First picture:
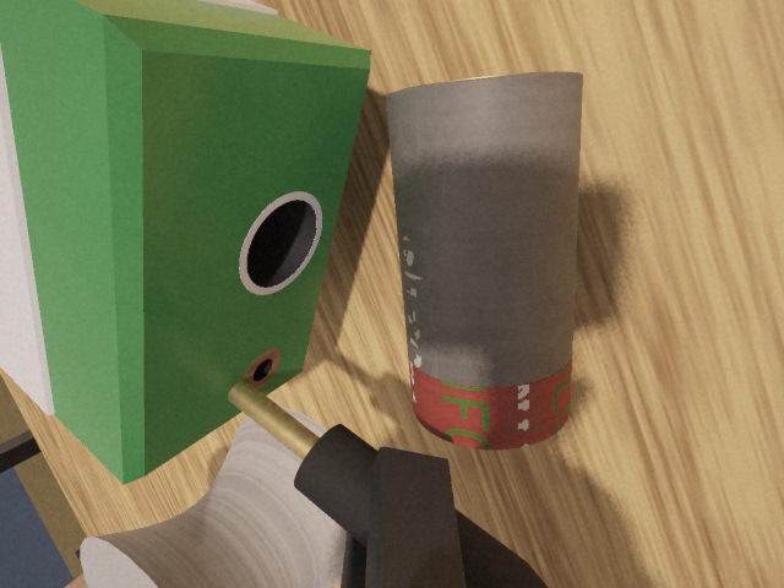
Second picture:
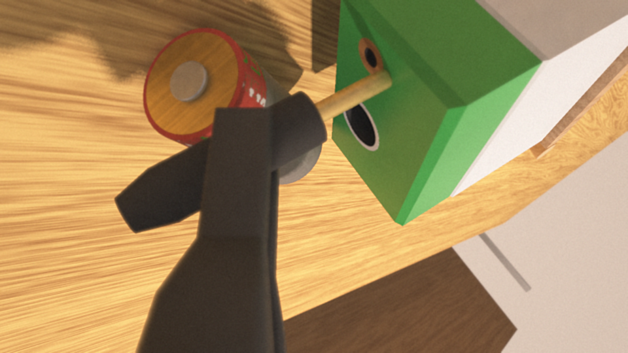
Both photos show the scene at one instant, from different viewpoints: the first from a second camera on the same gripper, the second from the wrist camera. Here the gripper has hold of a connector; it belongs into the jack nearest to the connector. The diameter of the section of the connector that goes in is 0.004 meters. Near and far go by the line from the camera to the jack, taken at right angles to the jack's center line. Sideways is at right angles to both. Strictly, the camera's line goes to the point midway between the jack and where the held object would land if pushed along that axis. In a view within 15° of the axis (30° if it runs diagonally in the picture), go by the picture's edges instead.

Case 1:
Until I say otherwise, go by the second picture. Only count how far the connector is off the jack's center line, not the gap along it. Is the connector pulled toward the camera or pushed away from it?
pulled
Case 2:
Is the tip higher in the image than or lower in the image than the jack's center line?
lower
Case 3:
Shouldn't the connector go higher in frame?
Yes
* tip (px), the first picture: [235, 388]
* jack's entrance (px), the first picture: [262, 369]
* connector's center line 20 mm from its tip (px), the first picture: [330, 464]
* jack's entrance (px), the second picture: [370, 57]
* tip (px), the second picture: [387, 76]
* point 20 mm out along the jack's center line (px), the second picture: [287, 100]
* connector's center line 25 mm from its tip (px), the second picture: [280, 133]
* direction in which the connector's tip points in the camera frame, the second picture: [0.85, -0.48, 0.23]
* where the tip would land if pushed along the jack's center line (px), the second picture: [388, 76]
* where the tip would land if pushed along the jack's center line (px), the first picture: [234, 388]
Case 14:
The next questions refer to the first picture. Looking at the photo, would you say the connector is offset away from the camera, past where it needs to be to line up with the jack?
No
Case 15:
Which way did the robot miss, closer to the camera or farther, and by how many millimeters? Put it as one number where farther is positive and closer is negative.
-3.5 mm
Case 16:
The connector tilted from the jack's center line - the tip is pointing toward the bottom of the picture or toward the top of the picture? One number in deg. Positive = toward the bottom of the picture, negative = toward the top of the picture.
0
